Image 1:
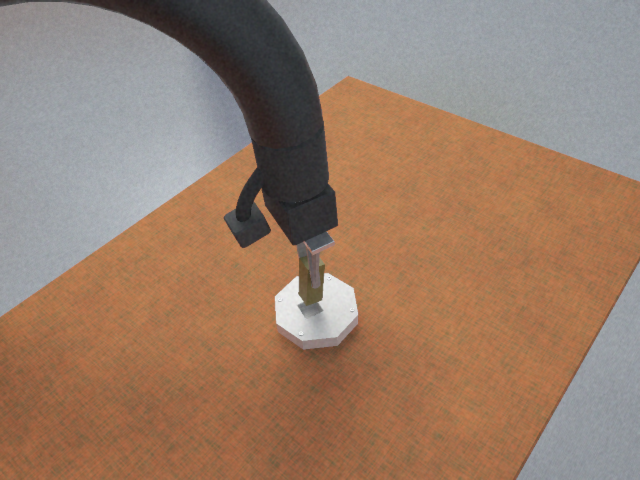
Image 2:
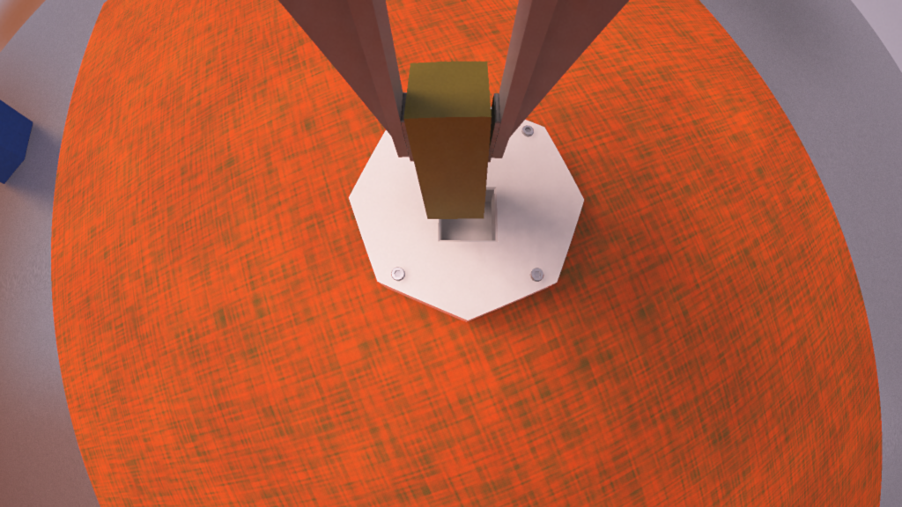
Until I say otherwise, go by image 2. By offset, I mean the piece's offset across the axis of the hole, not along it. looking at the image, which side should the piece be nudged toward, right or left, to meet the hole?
right
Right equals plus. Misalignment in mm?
-5.2 mm
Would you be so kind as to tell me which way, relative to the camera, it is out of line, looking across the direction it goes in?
Away from the camera
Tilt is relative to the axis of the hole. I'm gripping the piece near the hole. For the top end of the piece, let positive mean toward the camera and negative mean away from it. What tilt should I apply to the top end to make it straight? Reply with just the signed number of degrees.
7
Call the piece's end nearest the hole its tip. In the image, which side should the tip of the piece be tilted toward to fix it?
Left
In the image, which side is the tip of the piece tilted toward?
Right
